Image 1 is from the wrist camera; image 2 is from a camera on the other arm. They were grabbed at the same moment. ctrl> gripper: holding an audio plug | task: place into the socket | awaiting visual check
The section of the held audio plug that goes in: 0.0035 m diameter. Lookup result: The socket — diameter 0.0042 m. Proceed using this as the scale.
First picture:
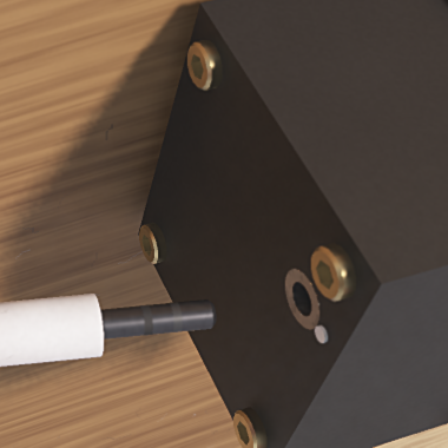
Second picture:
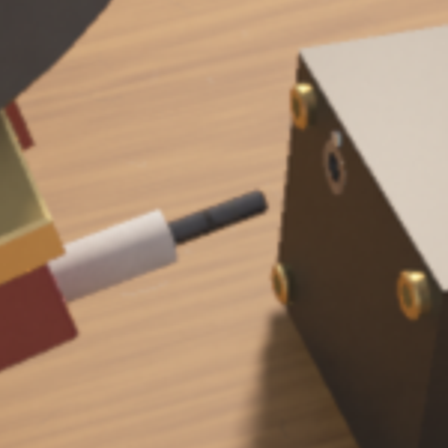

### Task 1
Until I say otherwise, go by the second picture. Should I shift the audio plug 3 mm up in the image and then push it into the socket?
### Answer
Not yet. Tilt the audio plug's back end 11° up in the image and 6° toward the camera, pivoting on its tip. Then make that move, and slide it straight in.
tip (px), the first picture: (213, 313)
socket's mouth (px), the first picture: (302, 299)
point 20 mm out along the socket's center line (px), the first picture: (148, 342)
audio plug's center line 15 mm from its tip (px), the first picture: (88, 325)
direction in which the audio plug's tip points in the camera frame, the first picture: [0.99, -0.09, 0.06]
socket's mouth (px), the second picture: (334, 167)
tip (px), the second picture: (264, 200)
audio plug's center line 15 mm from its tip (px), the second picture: (160, 239)
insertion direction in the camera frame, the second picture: [0.97, -0.17, 0.19]
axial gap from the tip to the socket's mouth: 10 mm
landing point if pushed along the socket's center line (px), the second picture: (337, 187)
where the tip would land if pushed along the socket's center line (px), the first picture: (290, 292)

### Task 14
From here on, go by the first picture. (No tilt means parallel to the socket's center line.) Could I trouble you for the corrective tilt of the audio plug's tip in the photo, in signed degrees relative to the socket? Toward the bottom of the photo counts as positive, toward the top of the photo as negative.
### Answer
-10°

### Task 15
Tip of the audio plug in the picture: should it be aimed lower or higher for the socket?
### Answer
higher
